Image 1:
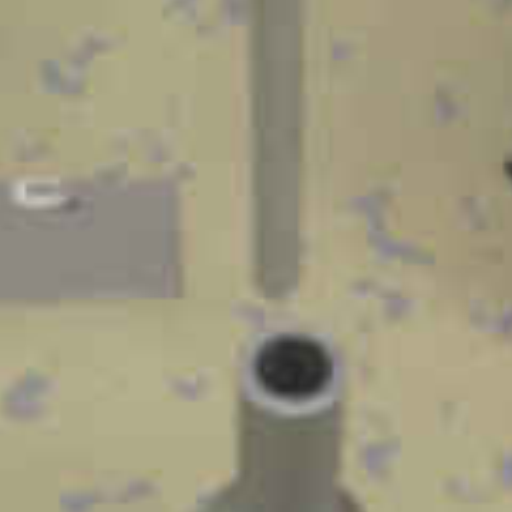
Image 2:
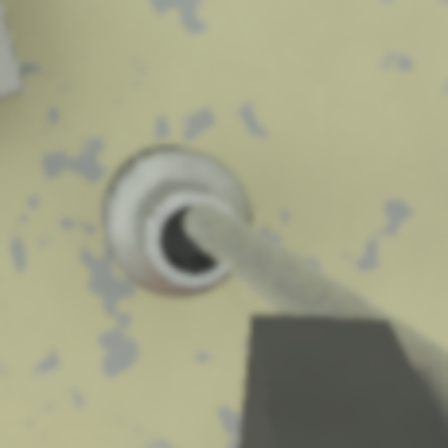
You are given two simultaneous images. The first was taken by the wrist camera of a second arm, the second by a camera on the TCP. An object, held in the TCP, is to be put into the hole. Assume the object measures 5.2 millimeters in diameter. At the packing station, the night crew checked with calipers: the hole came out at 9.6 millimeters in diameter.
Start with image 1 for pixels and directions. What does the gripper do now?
Tilt the object's tail end 3° toward the camera, pivoting on its tip. Shift the object 2.3 mm right and 2.5 mm away from the camera. Then push it straight in.
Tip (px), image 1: (276, 281)
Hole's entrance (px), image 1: (293, 367)
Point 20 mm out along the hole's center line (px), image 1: (298, 256)
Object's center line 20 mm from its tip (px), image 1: (276, 148)
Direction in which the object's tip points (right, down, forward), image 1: [-0.01, 0.59, 0.81]
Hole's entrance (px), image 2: (193, 239)
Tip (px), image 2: (205, 223)
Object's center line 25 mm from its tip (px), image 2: (234, 243)
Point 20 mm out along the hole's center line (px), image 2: (204, 251)
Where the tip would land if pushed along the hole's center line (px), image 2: (196, 214)
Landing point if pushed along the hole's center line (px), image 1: (272, 382)
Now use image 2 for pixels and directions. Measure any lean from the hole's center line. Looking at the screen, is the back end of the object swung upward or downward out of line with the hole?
downward
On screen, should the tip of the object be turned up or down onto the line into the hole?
down
